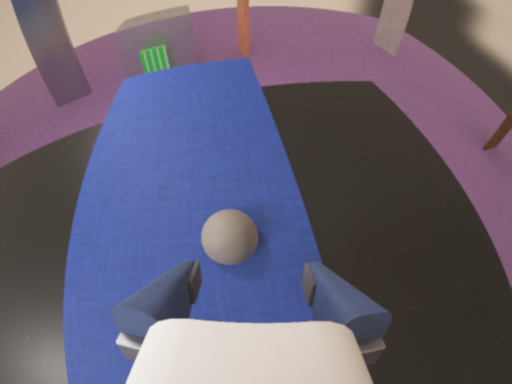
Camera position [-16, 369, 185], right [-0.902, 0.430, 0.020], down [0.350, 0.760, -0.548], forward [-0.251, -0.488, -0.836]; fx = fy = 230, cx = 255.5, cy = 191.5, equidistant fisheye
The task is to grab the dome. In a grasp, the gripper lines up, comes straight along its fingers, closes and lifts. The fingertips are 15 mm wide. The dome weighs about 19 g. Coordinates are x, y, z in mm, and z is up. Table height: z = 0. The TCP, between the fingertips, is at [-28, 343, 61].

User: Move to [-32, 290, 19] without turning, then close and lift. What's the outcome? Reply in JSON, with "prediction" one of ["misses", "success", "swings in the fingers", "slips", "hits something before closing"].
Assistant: {"prediction": "slips"}

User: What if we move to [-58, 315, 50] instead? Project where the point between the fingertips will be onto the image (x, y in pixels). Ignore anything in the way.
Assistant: [274, 220]

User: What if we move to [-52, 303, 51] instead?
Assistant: [257, 208]
